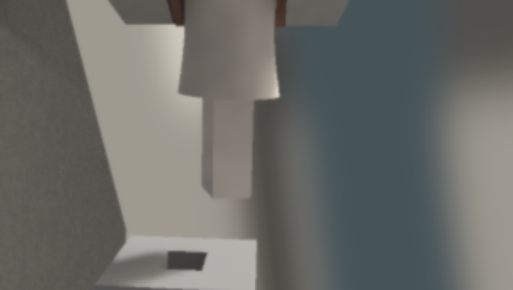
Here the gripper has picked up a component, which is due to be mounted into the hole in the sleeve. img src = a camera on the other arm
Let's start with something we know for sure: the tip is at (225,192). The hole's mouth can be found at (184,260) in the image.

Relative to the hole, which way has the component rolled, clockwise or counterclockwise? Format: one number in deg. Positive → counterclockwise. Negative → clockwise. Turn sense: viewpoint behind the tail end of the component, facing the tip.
17.5
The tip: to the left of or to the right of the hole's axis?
Right
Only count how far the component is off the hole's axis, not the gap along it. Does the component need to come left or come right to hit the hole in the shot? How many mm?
Left, 5.9 mm
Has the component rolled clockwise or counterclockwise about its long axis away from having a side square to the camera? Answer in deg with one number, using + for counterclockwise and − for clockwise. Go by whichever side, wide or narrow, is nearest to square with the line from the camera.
13.6
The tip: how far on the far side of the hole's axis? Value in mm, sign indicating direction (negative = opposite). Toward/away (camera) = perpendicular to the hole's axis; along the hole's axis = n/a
6.3
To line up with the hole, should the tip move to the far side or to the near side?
Near side
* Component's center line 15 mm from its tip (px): (227,90)
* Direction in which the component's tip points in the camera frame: [-0.01, 0.98, 0.22]
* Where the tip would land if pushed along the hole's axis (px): (224,247)
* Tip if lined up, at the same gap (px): (184,202)
